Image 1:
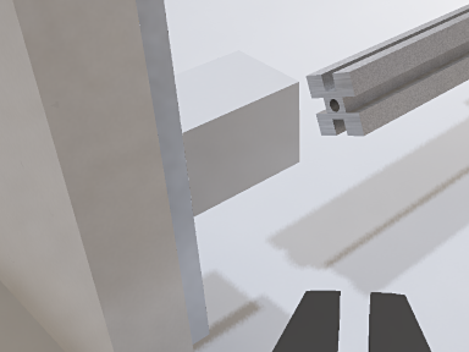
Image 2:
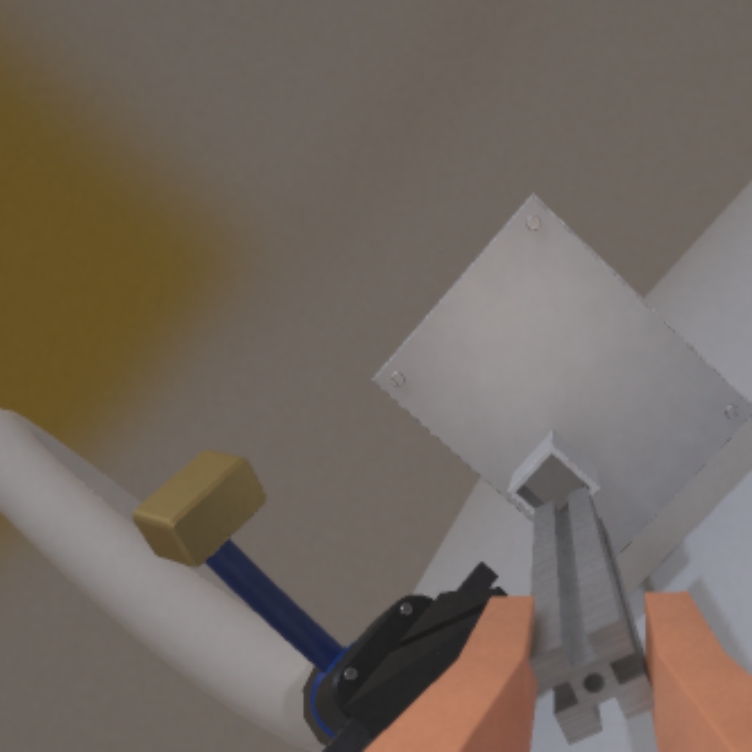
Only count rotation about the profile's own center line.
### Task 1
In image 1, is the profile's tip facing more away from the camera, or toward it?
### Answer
toward
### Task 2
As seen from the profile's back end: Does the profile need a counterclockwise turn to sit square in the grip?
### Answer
no
